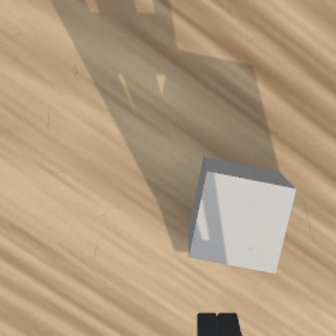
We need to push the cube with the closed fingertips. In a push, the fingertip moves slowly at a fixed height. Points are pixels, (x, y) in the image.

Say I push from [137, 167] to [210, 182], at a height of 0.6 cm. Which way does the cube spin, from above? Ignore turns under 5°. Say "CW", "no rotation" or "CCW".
CW
